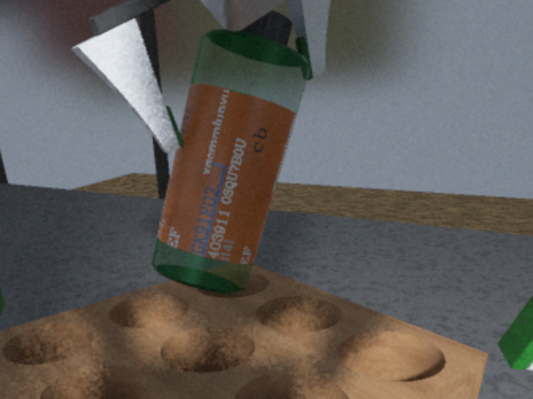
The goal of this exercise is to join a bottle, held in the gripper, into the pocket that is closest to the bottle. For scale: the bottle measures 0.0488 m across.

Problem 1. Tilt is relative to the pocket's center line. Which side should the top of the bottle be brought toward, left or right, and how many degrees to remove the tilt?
Left, 18°
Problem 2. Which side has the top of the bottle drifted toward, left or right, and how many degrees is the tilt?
Right, 18°
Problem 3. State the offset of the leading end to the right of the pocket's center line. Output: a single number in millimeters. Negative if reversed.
-2.1
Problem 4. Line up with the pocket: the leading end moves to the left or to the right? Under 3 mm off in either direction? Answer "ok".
ok
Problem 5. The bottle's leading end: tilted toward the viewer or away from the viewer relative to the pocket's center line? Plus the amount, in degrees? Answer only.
8 deg toward
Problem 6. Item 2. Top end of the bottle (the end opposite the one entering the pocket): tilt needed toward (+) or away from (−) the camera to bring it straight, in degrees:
8°
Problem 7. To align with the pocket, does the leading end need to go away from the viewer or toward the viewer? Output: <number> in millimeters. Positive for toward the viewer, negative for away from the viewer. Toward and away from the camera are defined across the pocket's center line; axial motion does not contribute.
-1.8
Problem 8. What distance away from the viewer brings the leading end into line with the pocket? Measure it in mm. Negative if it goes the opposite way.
1.8
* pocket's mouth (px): x=207, y=347
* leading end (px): x=198, y=278
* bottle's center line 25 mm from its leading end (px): x=210, y=228
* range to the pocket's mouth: 27.2 cm
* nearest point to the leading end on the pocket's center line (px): x=202, y=276
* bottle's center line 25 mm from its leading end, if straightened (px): x=194, y=228
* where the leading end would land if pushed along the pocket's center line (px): x=203, y=349
